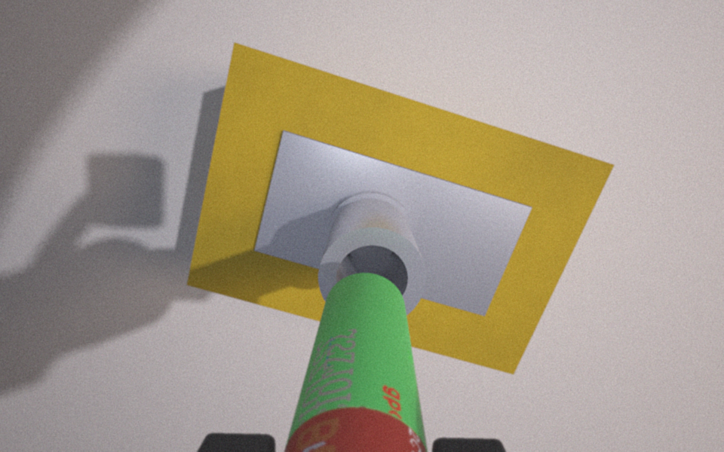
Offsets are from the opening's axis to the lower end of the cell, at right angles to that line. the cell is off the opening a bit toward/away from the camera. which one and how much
away, 1.7 mm

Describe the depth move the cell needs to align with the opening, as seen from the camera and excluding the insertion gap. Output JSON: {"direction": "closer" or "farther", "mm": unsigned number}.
{"direction": "closer", "mm": 1.7}

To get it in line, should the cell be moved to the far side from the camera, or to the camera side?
To the camera side, 1.7 mm.

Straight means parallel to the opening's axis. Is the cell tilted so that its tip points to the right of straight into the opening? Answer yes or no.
yes

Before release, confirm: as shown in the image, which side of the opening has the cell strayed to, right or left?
Left
